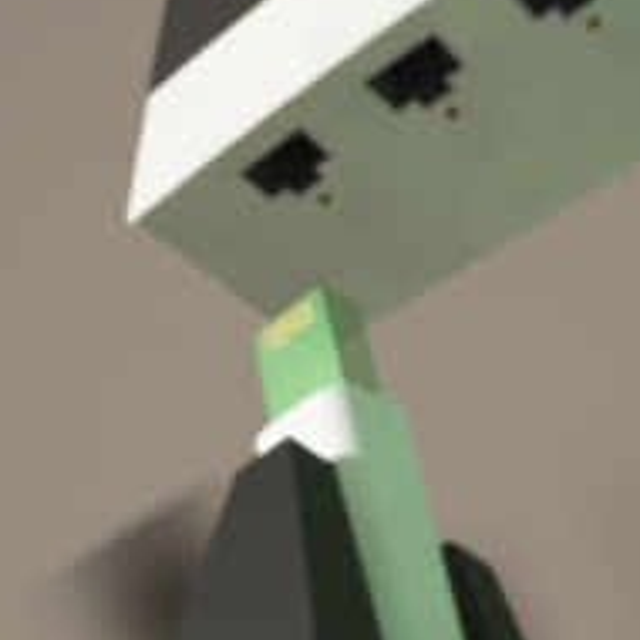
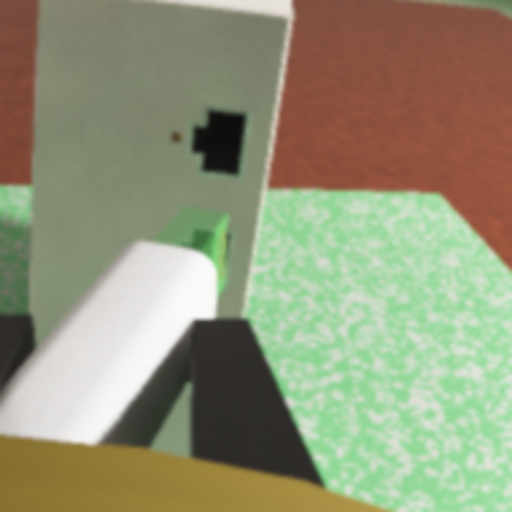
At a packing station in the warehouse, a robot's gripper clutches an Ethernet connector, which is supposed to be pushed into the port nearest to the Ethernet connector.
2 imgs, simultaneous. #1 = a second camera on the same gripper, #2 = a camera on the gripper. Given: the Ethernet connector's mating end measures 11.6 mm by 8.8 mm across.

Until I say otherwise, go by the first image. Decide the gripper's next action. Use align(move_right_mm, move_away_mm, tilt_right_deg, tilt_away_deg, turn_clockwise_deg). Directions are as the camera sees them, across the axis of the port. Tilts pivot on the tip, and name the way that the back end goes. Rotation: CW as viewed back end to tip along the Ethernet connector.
align(-2.8, 1.5, -10, -10, 5)
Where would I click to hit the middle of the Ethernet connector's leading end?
(305, 318)
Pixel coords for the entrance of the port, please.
(285, 164)
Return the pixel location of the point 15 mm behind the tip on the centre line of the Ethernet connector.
(329, 423)
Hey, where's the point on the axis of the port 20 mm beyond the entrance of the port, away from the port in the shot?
(283, 256)
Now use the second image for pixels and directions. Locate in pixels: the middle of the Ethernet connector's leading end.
(204, 245)
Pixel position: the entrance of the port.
(223, 143)
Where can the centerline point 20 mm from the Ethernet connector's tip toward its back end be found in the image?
(154, 315)
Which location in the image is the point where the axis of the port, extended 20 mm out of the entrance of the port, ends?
(217, 189)
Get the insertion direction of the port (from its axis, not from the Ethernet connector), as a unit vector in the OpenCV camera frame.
[0.09, -0.49, 0.87]
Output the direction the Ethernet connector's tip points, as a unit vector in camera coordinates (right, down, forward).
[0.32, -0.46, 0.83]
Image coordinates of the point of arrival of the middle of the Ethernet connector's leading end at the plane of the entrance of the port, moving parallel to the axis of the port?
(217, 158)
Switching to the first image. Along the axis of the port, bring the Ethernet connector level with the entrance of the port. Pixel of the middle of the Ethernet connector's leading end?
(305, 156)
